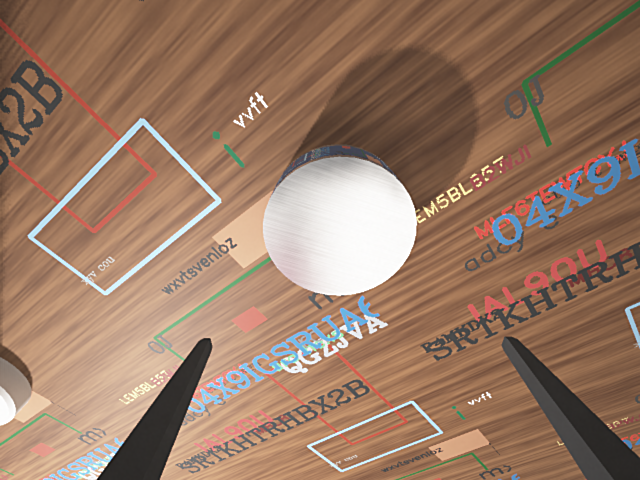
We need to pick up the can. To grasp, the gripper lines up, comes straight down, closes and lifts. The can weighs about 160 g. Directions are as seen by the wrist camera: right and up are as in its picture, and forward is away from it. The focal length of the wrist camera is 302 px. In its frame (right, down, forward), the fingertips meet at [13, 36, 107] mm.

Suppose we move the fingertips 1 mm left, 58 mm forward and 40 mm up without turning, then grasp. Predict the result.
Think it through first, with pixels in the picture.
Open fingertips: [247, 233] and [436, 230]
Their height above the table: 37 mm
Way in: clear.
Between the pads: nothing. They close 2 mm short of it.
Answer: The fingers miss it, and close on air.

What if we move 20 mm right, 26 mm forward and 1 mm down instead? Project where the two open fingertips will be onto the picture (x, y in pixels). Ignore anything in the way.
[276, 325] and [511, 324]

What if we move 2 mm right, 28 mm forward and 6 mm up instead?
[237, 307] and [468, 305]

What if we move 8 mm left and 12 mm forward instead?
[203, 333] and [465, 331]

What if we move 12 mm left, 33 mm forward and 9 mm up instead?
[210, 299] and [432, 297]

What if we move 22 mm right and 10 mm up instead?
[271, 315] and [564, 313]

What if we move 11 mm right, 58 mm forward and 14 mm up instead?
[269, 281] and [458, 279]

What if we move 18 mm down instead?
[211, 392] and [502, 391]
